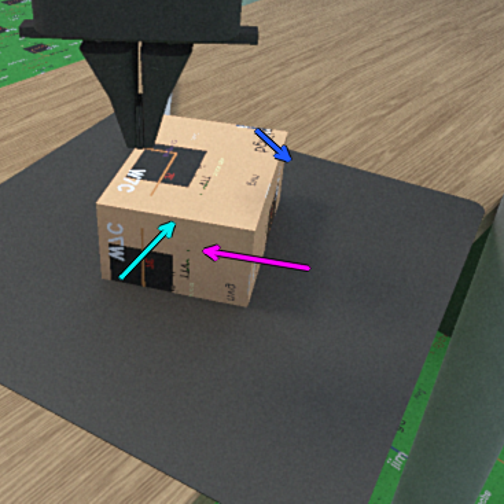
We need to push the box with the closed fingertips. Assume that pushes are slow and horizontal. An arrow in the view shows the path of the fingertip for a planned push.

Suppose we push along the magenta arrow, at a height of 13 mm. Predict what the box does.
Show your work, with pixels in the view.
The push goes from (307, 268) to (205, 251).
In the view, it goes mostly left.
The center of mass is at (199, 201). Projected to the push's height, it's at (198, 223).
The push's line passes below the center of mass.
Pushing left, below the center of mass, turns it clockwise.
Answer: It slides, and turns clockwise by about 25° (seen from above).
